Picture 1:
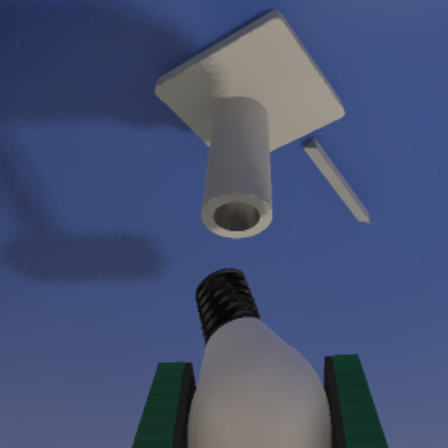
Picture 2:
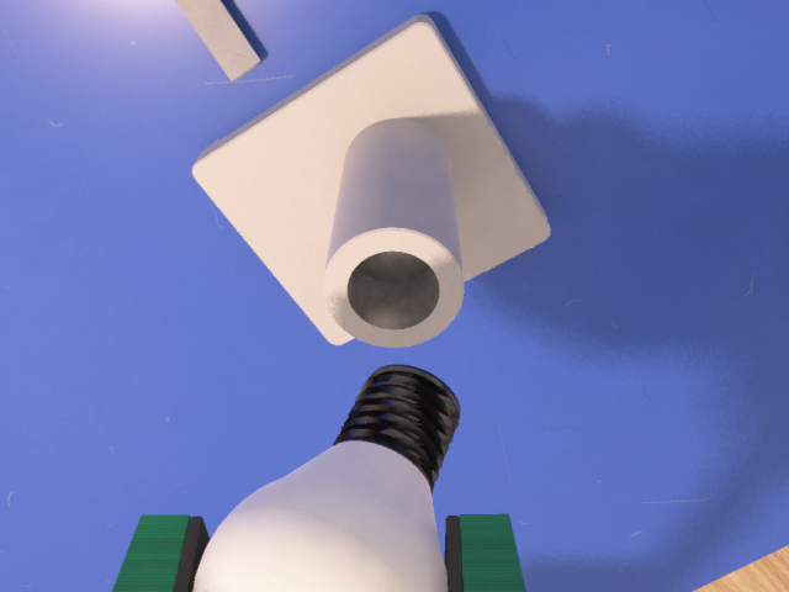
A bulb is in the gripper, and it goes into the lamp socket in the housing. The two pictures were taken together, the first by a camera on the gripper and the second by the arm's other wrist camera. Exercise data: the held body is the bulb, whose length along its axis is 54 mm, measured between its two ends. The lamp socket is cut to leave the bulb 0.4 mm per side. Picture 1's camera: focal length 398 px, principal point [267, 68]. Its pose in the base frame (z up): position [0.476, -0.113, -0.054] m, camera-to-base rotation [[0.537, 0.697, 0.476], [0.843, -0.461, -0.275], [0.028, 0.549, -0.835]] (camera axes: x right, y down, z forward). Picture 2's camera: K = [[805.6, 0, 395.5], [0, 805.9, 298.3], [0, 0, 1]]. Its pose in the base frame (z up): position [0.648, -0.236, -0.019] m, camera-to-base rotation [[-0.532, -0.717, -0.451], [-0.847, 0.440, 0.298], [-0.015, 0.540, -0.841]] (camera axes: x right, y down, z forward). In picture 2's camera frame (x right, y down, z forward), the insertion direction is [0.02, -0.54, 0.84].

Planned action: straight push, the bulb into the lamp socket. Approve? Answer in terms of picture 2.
No. Swing the bulb's back end 19° right and 9° to the near side, pivoting on its leading end. Move the bulb 3.8 mm left and 3.3 mm to the near side. Then slide it straight in.
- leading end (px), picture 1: [220, 286]
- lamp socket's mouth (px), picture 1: [236, 217]
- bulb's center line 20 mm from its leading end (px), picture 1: [239, 350]
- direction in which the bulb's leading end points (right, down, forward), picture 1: [-0.35, -0.39, 0.85]
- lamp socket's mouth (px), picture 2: [393, 291]
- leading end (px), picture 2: [413, 399]
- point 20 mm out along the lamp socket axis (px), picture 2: [391, 354]
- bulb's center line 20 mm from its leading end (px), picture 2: [369, 496]
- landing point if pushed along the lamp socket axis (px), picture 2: [413, 306]
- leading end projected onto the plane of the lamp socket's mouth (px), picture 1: [226, 211]
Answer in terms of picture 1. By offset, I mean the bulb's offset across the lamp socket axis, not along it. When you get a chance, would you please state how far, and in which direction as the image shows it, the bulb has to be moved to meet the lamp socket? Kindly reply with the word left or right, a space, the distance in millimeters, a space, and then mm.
right 4.1 mm
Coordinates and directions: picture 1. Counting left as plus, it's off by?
4.1 mm
